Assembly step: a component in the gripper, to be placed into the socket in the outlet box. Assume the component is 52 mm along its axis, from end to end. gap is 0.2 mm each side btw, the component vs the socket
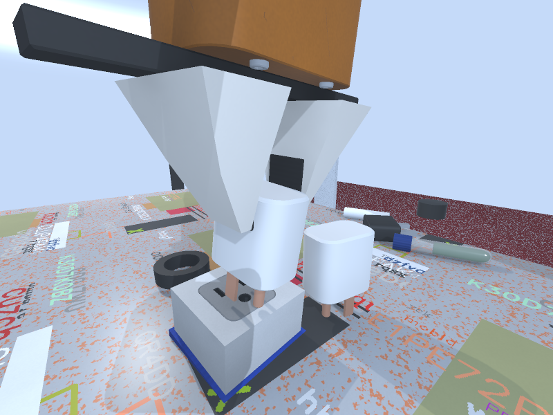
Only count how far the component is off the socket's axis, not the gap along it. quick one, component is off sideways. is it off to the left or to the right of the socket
to the right

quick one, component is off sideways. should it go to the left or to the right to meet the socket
to the left

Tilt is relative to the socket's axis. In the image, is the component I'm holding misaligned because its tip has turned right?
No

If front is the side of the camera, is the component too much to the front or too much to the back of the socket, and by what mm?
Too much to the front, 7.9 mm.

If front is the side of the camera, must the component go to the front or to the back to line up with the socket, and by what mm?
To the back, 7.9 mm.
